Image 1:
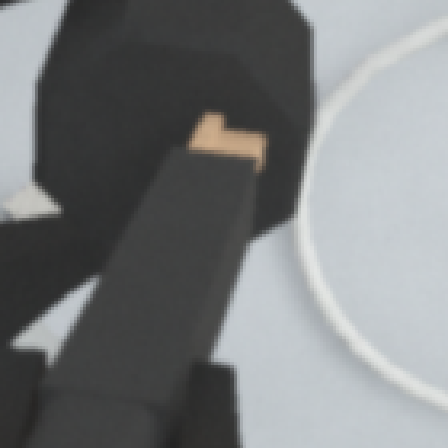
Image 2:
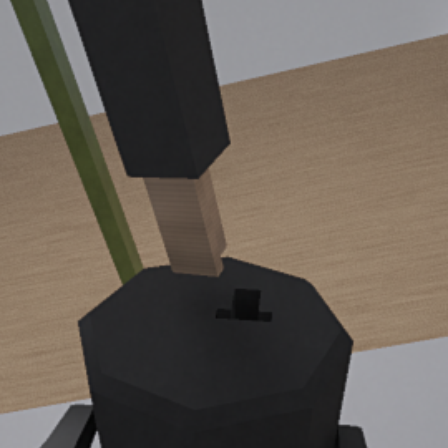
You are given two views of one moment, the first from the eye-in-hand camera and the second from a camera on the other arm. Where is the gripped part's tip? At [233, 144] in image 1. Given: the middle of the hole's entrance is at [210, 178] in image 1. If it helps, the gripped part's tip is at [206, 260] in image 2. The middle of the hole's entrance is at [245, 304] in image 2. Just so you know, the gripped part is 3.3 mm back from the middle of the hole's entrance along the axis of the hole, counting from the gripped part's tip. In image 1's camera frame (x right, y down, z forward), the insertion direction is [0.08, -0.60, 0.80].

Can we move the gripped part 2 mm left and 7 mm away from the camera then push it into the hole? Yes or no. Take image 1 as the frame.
No. Tilt the gripped part's back end 7.2° right and 9.5° away from the camera, pivoting on its tip. Roll it 18.5° counterclockwise, as seen from its back end. Then make that move, and push it straight in.

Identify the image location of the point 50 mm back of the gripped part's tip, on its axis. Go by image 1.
[127, 391]

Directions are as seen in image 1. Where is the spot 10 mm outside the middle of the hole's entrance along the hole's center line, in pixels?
[204, 227]

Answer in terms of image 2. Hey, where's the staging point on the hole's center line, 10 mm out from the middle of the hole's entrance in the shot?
[247, 233]

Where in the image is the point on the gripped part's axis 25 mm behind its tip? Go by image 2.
[152, 56]

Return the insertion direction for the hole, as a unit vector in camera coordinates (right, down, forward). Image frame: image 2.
[-0.03, 0.76, 0.65]

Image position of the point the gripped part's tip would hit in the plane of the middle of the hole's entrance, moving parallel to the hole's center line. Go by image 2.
[206, 282]

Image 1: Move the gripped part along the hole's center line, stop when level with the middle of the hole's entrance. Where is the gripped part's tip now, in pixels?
[235, 129]

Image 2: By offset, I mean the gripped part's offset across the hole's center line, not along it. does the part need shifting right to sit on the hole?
yes

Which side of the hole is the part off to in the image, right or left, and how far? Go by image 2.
Left, 5 mm
